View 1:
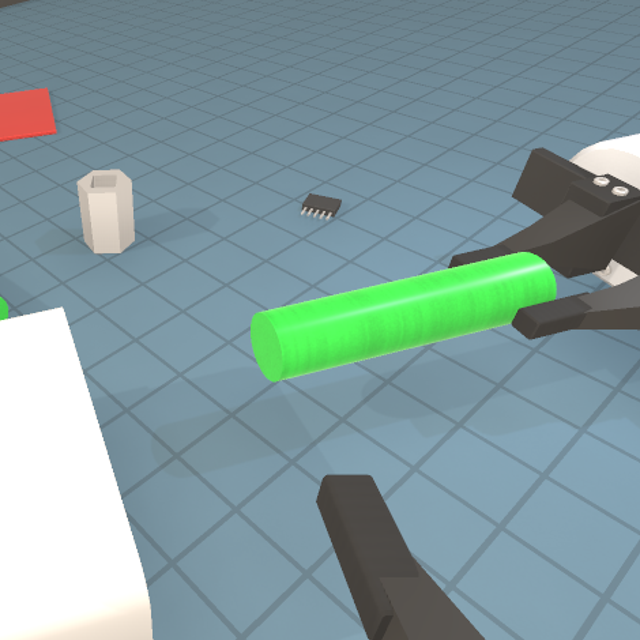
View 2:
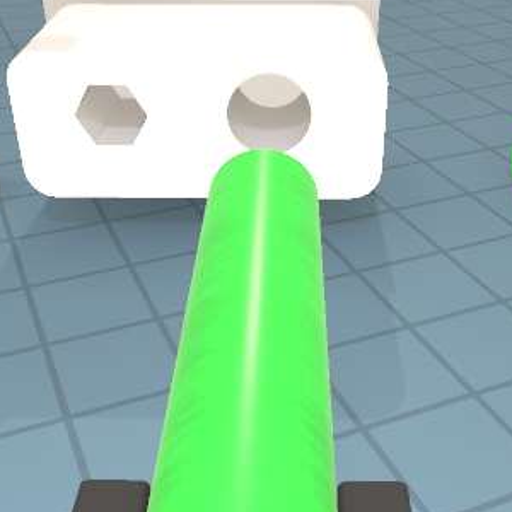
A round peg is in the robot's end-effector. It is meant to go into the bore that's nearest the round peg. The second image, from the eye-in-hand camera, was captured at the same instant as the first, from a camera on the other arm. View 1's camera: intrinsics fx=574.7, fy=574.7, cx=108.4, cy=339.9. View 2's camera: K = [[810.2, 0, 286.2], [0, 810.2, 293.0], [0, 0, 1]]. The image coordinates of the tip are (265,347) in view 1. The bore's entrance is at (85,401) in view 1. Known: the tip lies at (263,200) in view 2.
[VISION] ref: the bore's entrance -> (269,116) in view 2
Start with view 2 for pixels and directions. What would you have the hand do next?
Shift the round peg 4.8 mm to the far side. Then push it straight in.
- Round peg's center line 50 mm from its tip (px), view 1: (402,314)
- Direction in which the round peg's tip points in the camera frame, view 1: [-0.97, 0.22, -0.13]
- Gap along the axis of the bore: 61.7 mm
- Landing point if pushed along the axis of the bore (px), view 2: (269,99)
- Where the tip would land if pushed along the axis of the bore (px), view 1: (83,390)

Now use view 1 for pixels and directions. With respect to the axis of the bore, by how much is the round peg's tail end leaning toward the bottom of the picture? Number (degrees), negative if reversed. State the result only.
0
